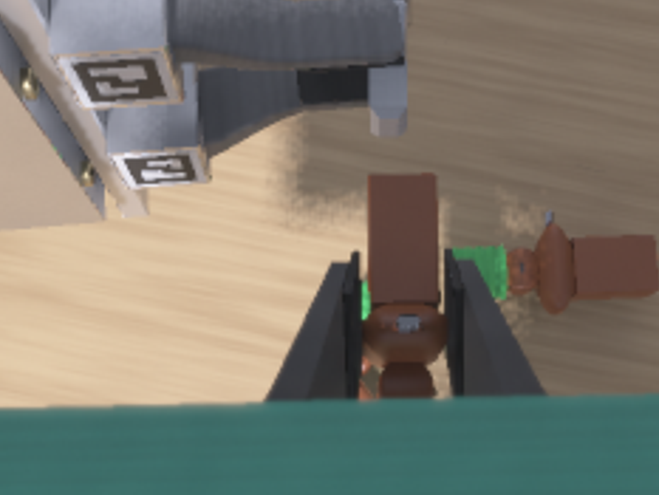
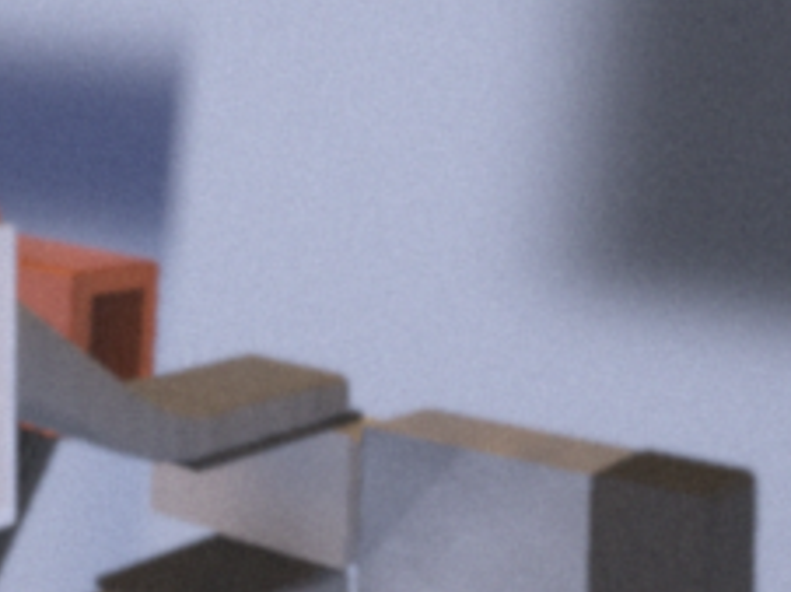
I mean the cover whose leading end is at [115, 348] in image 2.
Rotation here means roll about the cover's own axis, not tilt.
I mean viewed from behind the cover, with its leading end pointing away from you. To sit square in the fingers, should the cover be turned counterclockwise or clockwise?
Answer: Counterclockwise
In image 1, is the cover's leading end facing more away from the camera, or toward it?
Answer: Away
